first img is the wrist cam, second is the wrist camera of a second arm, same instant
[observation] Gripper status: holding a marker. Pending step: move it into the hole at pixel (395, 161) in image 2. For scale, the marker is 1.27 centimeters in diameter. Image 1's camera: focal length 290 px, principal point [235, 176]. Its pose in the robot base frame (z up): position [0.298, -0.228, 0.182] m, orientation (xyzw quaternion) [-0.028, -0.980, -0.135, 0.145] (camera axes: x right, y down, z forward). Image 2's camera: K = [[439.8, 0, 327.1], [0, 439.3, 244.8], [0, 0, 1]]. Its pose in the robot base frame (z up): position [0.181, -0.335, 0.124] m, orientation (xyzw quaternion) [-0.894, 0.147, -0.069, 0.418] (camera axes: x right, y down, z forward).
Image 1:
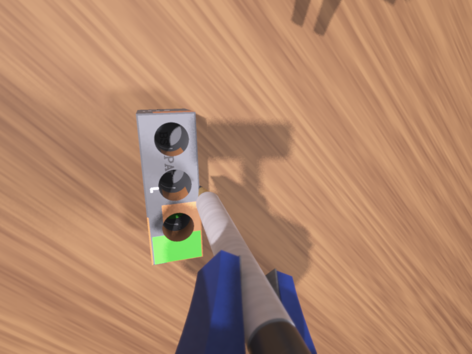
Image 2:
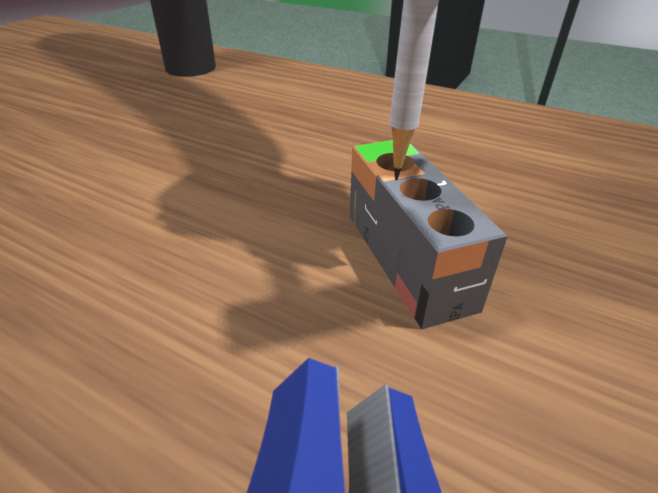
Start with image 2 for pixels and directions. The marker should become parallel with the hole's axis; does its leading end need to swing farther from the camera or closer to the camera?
Farther

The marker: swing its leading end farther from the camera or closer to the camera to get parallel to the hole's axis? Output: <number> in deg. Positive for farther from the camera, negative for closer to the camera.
2.0

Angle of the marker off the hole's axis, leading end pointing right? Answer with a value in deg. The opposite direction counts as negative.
-1.1

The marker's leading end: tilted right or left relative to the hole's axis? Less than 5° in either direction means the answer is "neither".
neither

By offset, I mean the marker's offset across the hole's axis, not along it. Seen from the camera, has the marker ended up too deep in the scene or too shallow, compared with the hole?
Too shallow

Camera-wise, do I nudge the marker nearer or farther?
farther

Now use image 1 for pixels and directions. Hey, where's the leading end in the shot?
[200, 186]

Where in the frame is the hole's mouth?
[178, 227]

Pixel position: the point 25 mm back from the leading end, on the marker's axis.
[207, 201]

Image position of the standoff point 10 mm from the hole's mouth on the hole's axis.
[180, 234]

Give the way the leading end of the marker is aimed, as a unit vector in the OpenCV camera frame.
[-0.26, -0.28, 0.92]

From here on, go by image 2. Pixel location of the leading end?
[396, 179]

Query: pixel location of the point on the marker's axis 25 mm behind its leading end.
[403, 129]

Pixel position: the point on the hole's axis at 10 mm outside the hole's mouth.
[397, 145]

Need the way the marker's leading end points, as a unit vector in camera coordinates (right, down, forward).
[-0.03, 0.79, 0.62]

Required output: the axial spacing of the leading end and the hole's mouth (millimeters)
8

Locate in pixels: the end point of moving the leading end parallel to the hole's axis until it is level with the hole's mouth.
[394, 194]

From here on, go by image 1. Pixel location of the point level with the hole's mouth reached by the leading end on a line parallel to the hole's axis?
[197, 182]
